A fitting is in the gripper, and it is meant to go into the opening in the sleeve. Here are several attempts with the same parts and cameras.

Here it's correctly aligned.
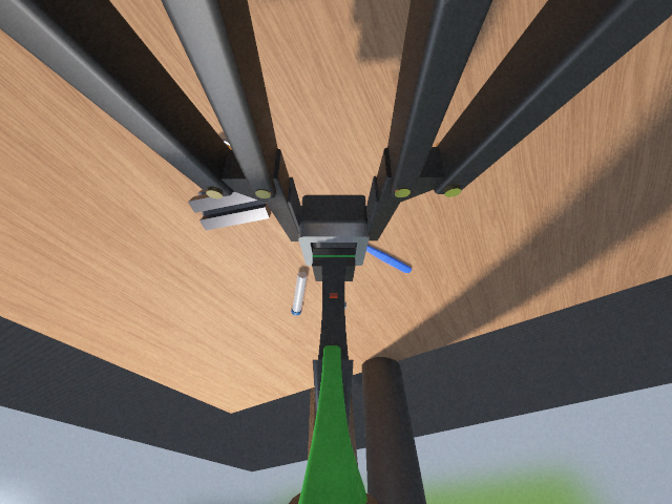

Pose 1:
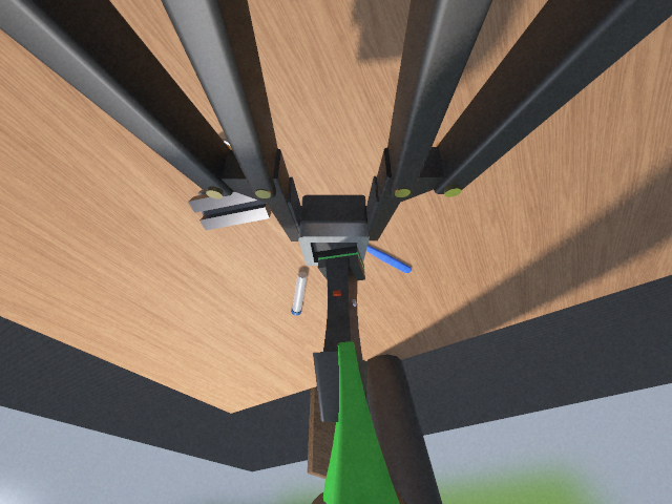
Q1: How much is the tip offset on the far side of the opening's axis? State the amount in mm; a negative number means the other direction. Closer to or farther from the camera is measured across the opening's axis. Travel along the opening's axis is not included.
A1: 3.1

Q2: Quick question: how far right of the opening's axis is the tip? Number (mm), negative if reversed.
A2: 4.0

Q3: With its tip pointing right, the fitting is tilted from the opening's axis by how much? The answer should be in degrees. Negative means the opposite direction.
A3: 0

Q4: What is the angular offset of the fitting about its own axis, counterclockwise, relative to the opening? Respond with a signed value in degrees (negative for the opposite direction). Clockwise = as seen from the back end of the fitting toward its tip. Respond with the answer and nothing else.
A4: 15

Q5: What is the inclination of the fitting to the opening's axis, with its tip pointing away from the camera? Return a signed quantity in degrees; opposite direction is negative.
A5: 4
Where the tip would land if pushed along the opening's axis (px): [342, 256]
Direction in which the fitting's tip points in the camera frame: [0.01, -0.83, 0.55]

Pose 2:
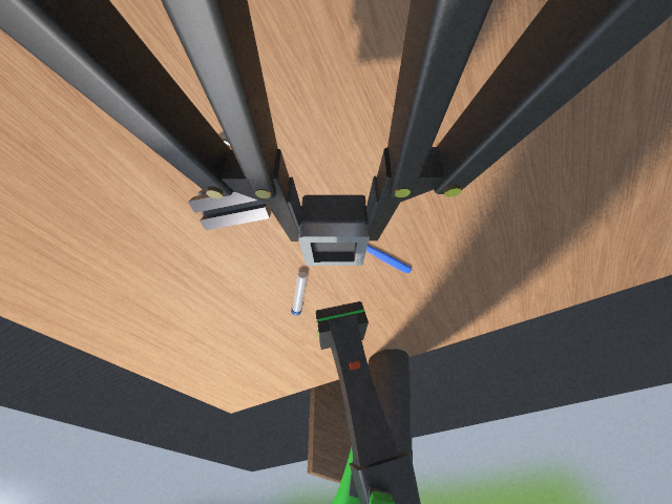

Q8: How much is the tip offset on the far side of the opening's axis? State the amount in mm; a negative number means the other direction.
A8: 0.0

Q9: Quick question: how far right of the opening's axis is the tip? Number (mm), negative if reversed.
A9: 1.7

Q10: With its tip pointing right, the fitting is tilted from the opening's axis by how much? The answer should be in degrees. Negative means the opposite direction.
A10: -13

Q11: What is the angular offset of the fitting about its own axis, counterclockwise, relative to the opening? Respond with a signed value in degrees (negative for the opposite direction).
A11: -3

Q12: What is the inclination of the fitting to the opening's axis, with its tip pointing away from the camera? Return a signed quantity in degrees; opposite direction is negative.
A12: 13
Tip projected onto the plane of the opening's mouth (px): [337, 253]
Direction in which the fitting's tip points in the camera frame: [-0.22, -0.72, 0.66]

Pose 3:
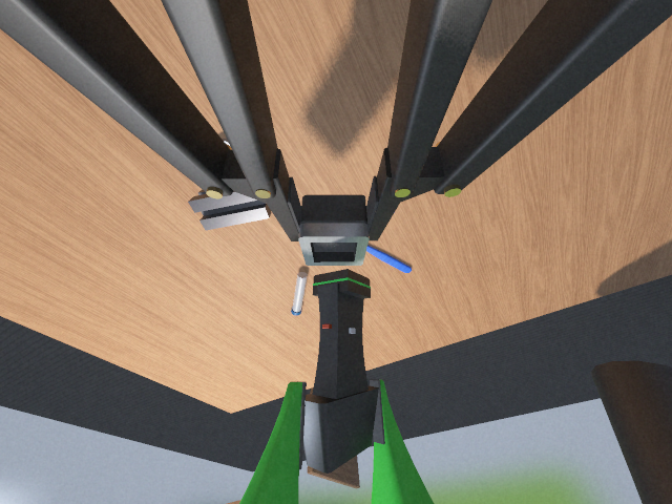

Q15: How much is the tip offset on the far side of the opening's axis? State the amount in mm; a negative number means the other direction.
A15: 0.2

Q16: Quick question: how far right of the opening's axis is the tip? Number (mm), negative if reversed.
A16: 3.7

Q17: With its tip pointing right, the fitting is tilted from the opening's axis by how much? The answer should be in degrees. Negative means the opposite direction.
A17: 1

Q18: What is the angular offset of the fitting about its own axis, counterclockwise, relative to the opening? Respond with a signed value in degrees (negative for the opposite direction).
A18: 36

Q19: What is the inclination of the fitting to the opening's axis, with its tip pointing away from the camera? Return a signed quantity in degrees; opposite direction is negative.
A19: -6
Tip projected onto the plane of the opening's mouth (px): [341, 253]
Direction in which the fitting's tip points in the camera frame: [0.02, -0.91, 0.41]

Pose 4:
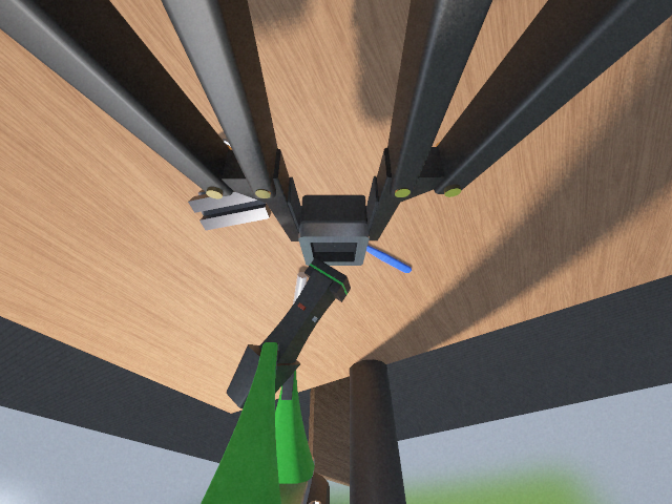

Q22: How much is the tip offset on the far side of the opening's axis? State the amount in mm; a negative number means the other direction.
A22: 7.7

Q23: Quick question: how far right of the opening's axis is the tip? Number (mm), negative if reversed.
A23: 0.1

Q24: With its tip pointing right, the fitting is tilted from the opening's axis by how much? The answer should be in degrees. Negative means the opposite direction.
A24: 34

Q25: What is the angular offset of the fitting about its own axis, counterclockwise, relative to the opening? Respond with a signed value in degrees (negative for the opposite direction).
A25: 8

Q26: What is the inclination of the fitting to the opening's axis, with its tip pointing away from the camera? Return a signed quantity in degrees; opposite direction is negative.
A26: -9
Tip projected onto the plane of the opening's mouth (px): [334, 260]
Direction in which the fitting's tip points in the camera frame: [0.56, -0.78, 0.29]

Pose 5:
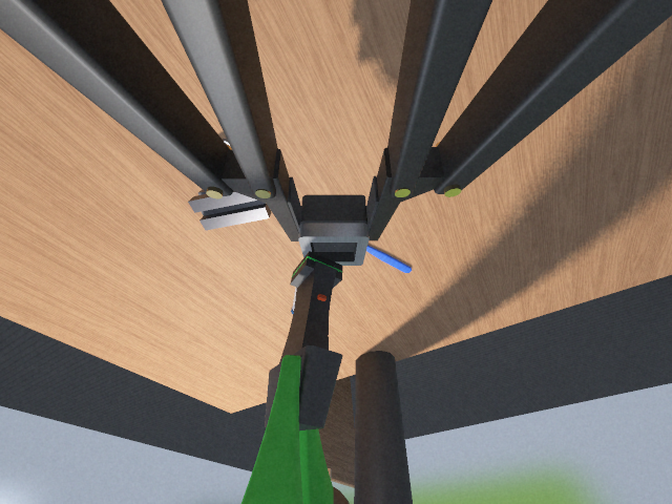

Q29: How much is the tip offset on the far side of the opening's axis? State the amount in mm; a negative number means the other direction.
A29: 7.1

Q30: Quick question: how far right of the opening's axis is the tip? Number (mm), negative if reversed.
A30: -7.7

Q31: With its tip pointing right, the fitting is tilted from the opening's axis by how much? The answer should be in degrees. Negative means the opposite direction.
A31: 5

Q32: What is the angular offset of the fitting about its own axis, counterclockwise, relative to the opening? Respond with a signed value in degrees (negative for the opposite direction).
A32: -30

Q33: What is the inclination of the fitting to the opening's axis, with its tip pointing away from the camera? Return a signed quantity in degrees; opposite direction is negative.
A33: 15
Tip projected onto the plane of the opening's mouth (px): [318, 259]
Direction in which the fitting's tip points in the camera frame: [0.09, -0.71, 0.70]

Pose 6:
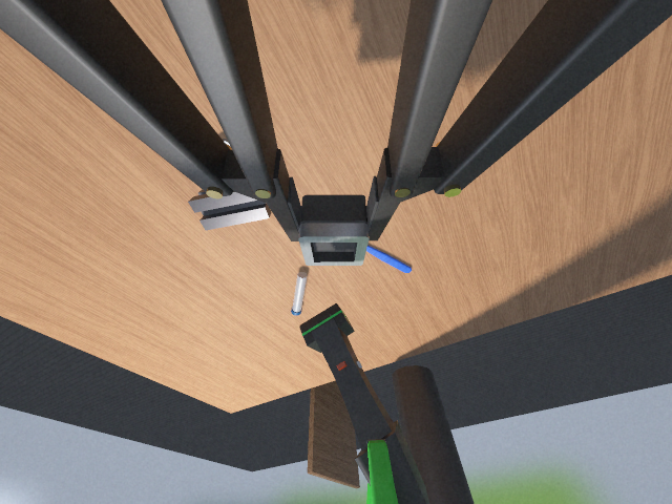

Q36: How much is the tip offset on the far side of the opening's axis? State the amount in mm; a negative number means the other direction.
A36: 8.6

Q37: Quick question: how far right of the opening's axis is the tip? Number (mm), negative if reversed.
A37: -4.2

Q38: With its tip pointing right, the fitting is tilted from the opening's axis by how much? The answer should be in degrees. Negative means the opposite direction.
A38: -27

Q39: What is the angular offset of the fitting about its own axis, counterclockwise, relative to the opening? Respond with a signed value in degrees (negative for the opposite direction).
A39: 12

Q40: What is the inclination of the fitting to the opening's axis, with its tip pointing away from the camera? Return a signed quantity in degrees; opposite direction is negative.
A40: 12
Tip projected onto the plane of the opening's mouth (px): [325, 260]
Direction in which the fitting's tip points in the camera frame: [-0.44, -0.67, 0.59]

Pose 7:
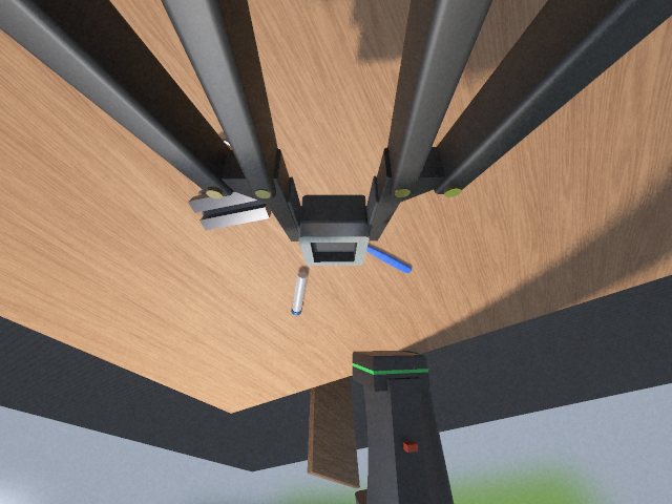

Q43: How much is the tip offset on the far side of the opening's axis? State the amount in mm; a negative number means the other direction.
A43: -8.4

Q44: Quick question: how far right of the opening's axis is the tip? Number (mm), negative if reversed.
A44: 18.7

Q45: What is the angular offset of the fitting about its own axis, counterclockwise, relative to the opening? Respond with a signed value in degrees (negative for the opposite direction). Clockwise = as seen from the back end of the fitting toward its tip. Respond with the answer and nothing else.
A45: -16

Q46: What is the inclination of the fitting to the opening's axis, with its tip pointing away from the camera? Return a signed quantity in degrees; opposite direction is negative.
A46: -8
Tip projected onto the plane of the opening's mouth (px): [375, 242]
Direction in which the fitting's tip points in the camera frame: [0.00, -0.93, 0.37]
